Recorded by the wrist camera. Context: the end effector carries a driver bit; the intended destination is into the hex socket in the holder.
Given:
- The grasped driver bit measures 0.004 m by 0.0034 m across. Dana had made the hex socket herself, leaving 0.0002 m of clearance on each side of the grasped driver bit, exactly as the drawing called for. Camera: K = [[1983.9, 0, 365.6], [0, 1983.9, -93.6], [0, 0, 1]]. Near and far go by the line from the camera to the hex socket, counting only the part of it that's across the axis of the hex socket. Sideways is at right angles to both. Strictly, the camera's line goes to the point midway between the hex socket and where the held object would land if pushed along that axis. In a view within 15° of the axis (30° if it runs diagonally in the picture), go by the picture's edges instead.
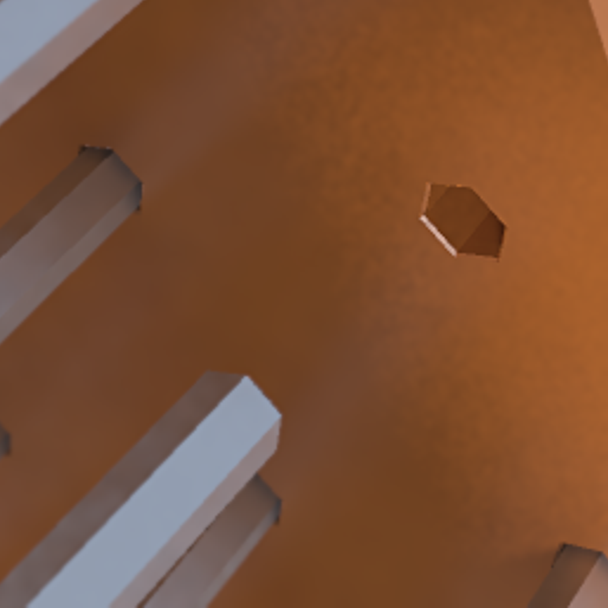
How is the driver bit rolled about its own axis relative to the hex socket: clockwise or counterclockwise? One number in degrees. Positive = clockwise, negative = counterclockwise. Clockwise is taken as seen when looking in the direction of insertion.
-3
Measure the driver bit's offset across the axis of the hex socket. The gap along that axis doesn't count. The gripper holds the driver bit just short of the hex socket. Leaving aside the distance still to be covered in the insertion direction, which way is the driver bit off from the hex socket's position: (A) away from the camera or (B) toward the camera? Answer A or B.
B
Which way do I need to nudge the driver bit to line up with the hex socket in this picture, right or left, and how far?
Right, 2.0 mm
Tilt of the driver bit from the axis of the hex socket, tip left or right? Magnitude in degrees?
2° right
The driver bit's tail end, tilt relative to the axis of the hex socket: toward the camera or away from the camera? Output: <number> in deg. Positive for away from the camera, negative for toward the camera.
-3
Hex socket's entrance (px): (462, 222)
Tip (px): (245, 406)
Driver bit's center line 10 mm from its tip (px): (77, 586)
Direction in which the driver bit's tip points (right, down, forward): [0.54, -0.44, 0.71]
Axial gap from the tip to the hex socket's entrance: 15.0 mm
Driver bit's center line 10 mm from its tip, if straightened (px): (79, 599)
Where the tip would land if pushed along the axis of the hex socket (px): (445, 173)
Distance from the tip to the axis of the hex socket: 2.7 mm
